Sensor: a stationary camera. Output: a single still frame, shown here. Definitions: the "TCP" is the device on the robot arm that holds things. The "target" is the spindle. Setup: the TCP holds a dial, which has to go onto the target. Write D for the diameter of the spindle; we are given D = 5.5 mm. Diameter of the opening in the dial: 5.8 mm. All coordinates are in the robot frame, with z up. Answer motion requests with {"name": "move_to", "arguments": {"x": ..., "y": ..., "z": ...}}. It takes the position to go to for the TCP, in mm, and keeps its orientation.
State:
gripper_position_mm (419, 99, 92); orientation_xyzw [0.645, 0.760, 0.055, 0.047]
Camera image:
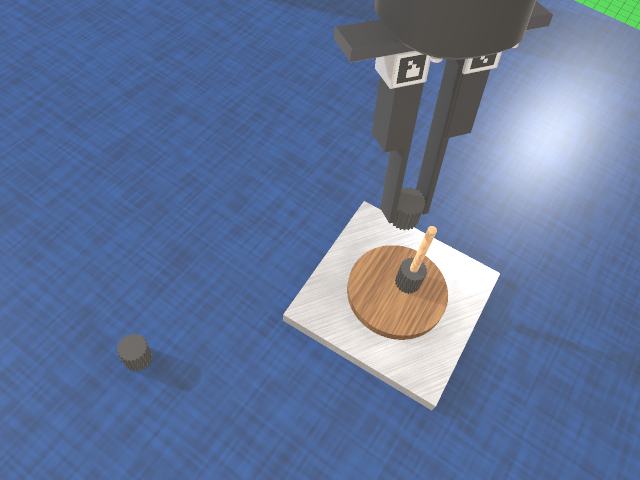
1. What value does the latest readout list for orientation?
[0.645, 0.760, 0.055, 0.047]
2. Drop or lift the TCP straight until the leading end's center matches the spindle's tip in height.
{"name": "move_to", "arguments": {"x": 419, "y": 99, "z": 88}}
